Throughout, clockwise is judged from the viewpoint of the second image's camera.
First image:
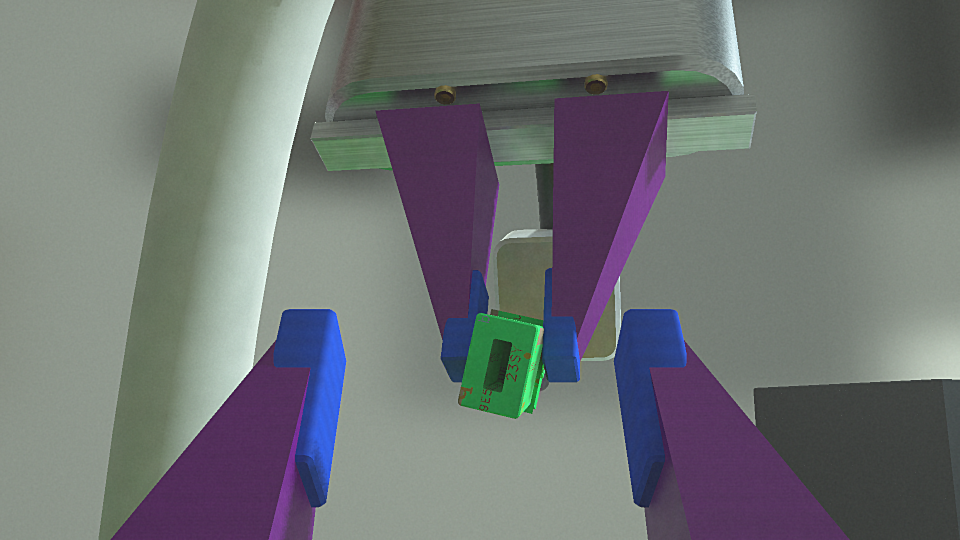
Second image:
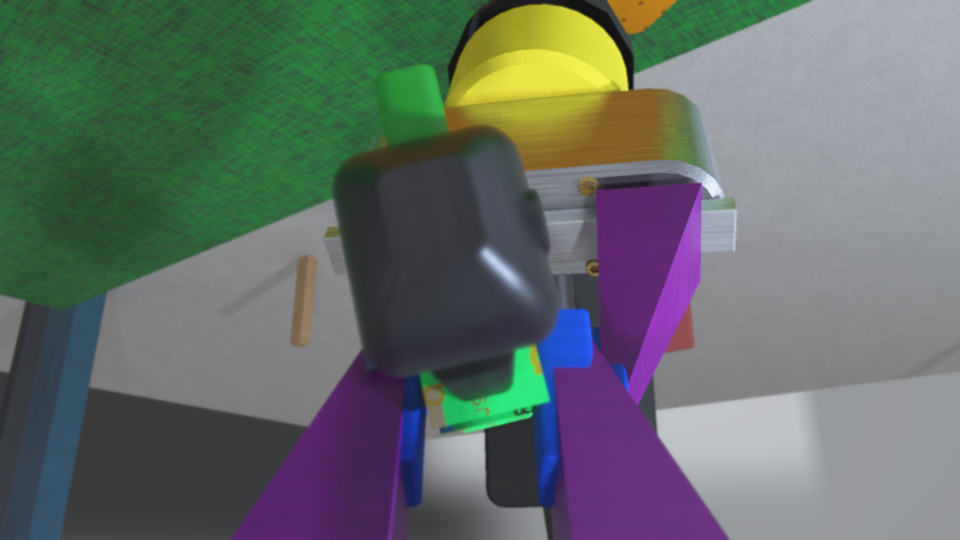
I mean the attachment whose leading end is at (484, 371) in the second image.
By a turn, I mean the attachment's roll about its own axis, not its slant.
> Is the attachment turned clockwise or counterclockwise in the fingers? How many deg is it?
13 deg counterclockwise
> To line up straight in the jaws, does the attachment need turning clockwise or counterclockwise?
clockwise
